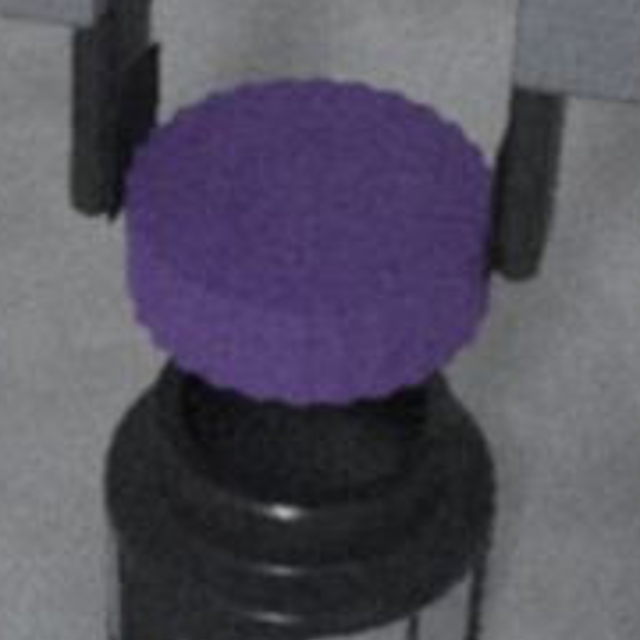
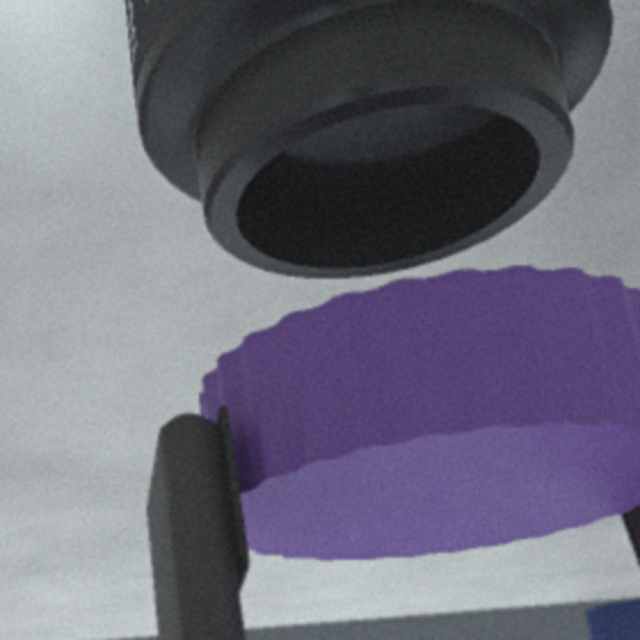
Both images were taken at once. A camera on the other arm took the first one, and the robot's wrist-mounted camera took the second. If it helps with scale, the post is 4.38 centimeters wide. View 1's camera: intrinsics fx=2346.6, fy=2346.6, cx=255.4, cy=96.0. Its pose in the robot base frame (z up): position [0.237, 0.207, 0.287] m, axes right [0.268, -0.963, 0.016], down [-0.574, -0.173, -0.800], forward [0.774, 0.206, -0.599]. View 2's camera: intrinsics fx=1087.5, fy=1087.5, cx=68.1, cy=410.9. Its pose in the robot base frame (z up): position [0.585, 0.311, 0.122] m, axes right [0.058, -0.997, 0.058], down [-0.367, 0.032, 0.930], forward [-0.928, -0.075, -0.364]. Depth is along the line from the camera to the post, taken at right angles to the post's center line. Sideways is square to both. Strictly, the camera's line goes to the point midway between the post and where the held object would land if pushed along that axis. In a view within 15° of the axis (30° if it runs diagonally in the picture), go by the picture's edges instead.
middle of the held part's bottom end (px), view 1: [308, 276]
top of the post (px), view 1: [303, 400]
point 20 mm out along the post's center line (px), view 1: [307, 296]
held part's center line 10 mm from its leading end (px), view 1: [311, 220]
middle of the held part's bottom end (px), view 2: [418, 373]
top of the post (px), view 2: [383, 196]
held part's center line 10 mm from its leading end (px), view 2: [434, 455]
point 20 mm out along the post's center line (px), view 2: [411, 345]
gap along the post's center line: 23.5 mm
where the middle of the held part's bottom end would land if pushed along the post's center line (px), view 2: [384, 196]
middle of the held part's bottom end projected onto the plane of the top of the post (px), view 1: [304, 400]
